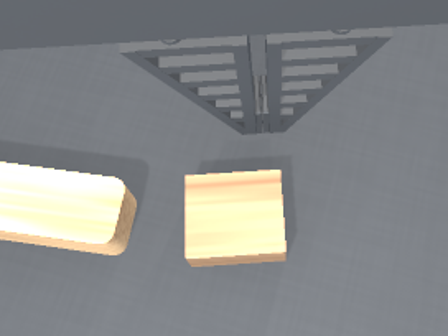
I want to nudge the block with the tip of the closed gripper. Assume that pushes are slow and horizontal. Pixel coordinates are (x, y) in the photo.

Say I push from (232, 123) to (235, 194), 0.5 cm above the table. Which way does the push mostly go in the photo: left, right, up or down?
down

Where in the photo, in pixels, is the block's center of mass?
(235, 218)

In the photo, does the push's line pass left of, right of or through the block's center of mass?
Through it

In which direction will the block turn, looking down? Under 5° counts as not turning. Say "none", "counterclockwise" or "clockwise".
none
